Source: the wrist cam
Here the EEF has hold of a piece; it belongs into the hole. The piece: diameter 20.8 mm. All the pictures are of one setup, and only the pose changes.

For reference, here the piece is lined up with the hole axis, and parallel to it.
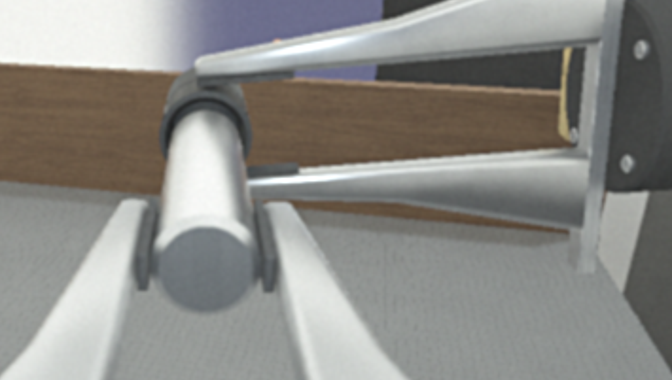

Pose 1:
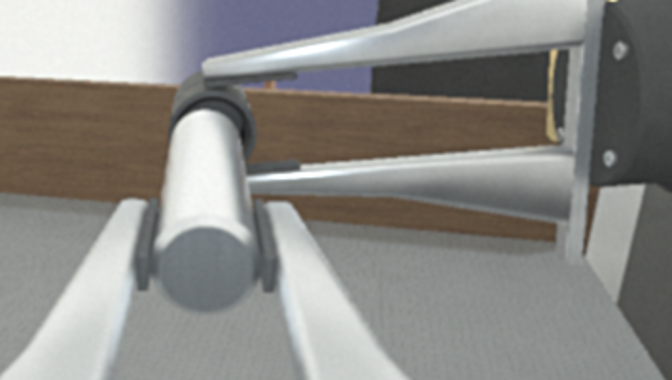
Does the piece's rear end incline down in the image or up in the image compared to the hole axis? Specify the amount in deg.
down, 1°
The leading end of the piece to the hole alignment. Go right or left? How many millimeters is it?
right, 2.5 mm
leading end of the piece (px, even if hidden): (205, 143)

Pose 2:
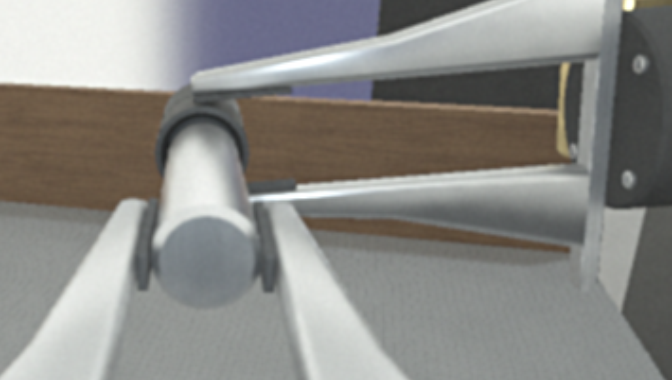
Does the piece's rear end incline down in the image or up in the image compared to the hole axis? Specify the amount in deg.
up, 2°
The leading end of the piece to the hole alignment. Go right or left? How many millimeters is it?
left, 0.3 mm
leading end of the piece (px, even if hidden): (203, 156)

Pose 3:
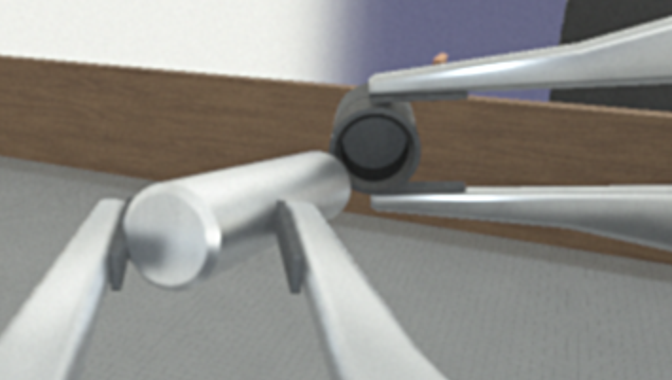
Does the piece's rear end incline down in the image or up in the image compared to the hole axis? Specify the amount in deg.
up, 9°
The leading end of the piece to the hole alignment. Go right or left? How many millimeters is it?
right, 16.3 mm
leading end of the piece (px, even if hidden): (317, 186)

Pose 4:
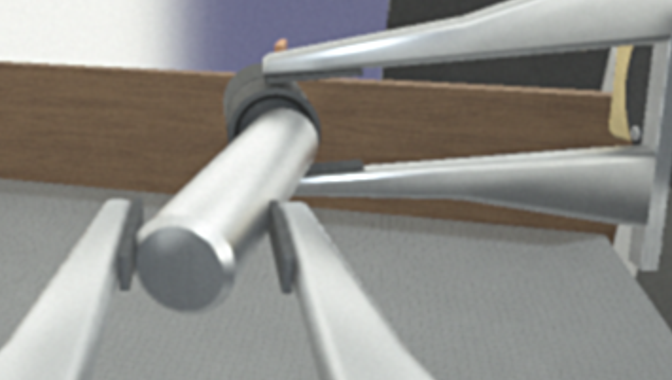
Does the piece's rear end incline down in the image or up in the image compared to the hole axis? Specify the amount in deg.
down, 1°
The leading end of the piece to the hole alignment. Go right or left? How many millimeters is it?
left, 1.9 mm
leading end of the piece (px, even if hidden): (284, 141)

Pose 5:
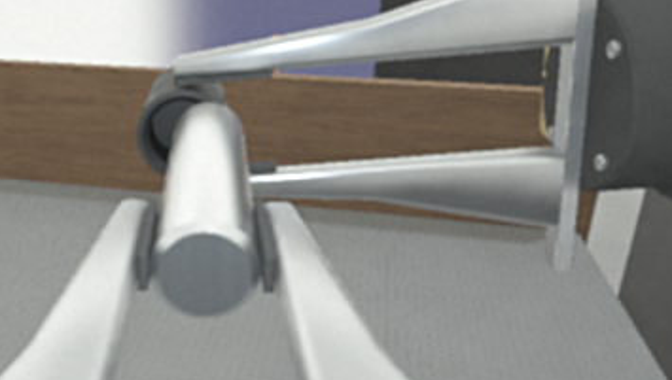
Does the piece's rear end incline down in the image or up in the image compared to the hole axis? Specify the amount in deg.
down, 2°
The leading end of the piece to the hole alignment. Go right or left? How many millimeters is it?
left, 8.1 mm
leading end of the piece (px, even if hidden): (208, 135)

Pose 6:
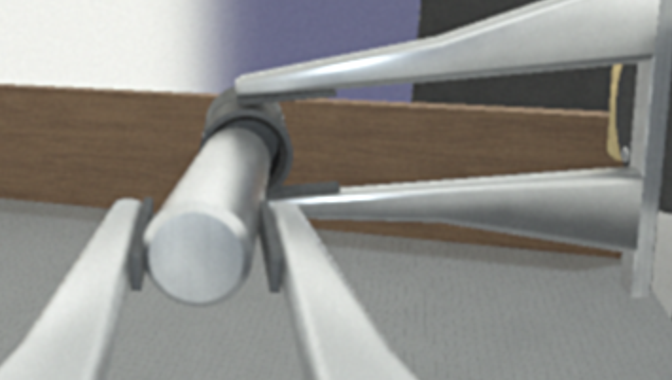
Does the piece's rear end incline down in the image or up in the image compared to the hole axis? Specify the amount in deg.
up, 3°
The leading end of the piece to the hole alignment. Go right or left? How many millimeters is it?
right, 3.1 mm
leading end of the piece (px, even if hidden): (235, 160)

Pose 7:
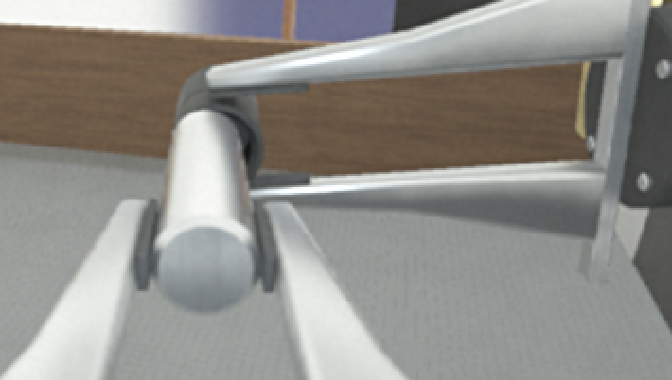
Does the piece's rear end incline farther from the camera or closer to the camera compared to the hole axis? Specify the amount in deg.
closer, 4°
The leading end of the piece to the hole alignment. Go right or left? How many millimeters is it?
right, 3.6 mm
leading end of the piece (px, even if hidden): (205, 143)
